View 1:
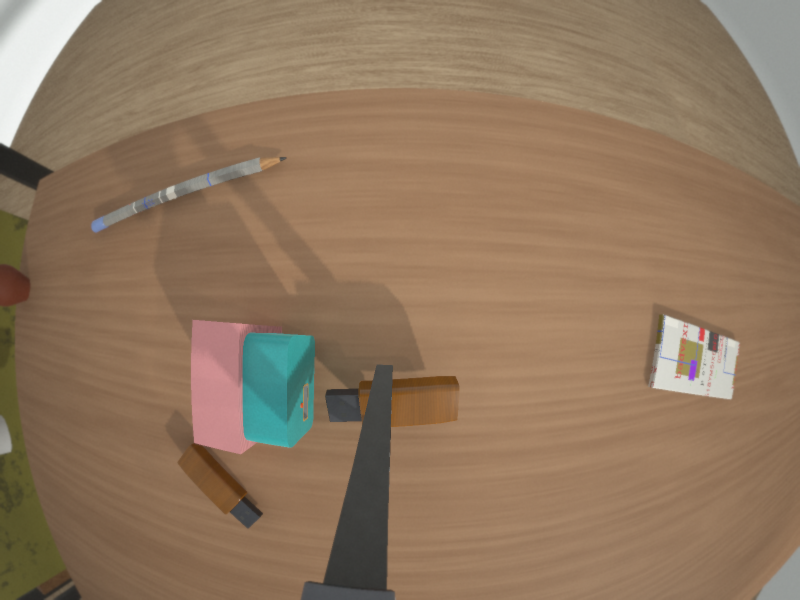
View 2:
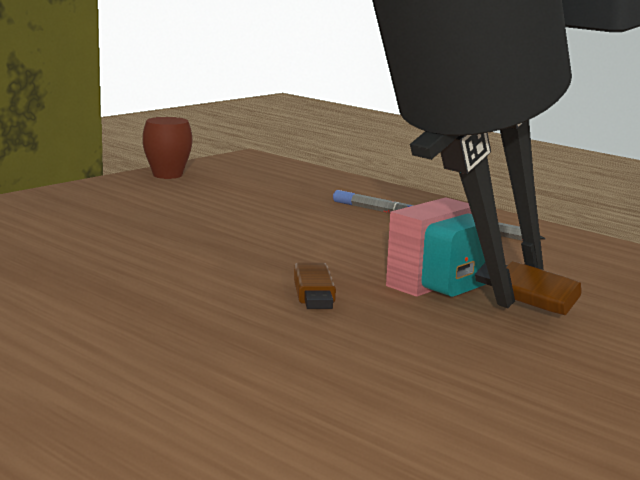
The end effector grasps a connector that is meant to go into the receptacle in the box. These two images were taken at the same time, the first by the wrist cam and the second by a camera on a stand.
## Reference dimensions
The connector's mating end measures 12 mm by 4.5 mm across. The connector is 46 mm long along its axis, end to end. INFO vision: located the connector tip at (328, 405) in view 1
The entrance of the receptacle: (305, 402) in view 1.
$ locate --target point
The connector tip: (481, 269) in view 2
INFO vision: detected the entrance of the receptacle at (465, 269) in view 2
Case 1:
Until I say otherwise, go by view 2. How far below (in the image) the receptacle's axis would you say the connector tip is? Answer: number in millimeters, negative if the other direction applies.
-2.3
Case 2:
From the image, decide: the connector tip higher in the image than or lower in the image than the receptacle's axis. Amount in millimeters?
2.3 mm higher
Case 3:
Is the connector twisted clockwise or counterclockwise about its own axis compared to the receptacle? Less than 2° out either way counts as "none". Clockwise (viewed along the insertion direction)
Counterclockwise
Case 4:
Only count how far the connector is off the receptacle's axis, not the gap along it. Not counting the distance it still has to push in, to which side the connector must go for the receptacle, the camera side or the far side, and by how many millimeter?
To the far side, 0.9 mm.
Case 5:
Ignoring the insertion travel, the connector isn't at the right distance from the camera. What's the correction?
Move it farther from the camera.
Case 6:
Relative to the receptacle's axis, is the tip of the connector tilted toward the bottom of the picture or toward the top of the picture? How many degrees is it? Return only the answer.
0°
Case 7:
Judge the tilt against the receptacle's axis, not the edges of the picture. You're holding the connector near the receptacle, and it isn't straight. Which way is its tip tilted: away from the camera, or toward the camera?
toward
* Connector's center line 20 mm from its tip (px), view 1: (383, 404)
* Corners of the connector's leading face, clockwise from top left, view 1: (326, 388), (331, 414), (329, 422), (324, 396)
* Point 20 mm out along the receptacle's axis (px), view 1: (358, 406)
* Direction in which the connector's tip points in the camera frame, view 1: [-1.00, 0.05, -0.05]
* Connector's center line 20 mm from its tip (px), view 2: (519, 281)
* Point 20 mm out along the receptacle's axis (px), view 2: (500, 280)
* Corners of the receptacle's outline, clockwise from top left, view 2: (457, 267), (473, 262), (472, 272), (456, 277)
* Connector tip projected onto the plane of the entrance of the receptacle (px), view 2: (465, 265)
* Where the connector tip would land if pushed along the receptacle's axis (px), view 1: (303, 403)
